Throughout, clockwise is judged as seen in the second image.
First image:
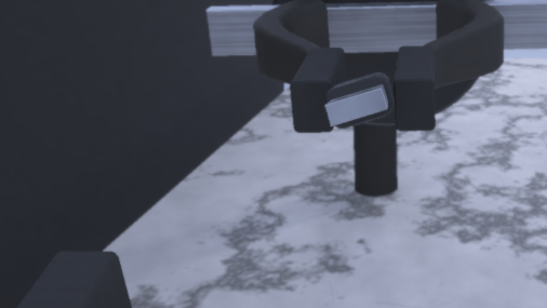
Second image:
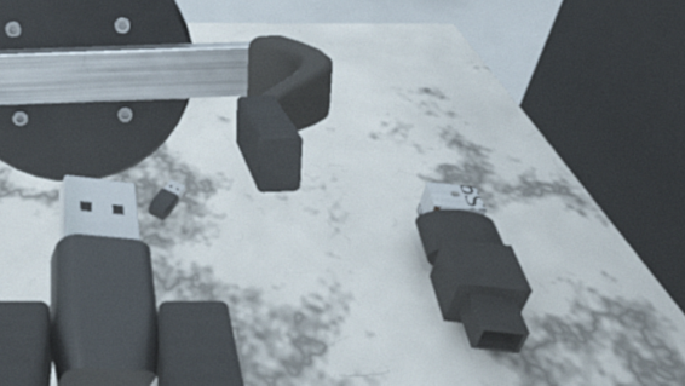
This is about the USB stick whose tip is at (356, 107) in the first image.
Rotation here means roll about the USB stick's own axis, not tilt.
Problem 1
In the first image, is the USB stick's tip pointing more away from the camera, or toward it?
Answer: toward
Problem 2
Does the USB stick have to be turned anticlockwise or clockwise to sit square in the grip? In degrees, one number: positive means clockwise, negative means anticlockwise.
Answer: -16
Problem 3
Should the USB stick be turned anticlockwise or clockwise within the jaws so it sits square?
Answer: anticlockwise
